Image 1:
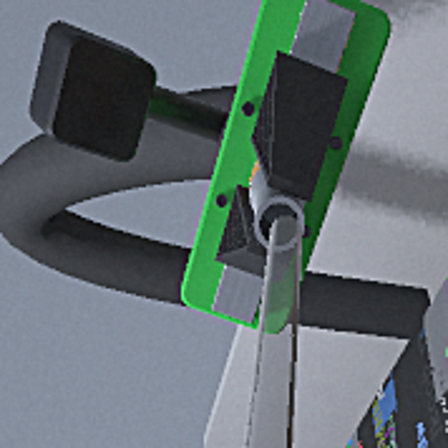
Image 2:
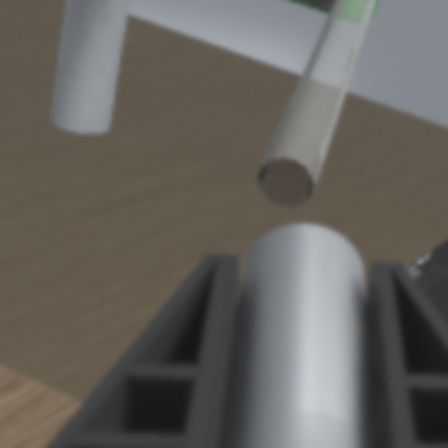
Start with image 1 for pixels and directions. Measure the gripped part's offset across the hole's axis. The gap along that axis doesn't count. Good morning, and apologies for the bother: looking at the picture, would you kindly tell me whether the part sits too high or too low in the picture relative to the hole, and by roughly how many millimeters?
Too high, by 3 mm
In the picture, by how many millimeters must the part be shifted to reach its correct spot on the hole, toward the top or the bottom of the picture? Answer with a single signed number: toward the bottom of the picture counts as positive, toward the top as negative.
+3 mm
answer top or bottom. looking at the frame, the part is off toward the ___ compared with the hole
top
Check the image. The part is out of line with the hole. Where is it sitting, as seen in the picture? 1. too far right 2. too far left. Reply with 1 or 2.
1
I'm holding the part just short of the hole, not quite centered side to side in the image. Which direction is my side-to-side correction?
Leftward.
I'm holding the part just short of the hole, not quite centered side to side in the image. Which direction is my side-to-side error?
Rightward.
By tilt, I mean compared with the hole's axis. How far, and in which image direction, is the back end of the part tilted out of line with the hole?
3° to the left
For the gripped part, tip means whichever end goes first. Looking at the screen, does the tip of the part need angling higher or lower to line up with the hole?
Lower
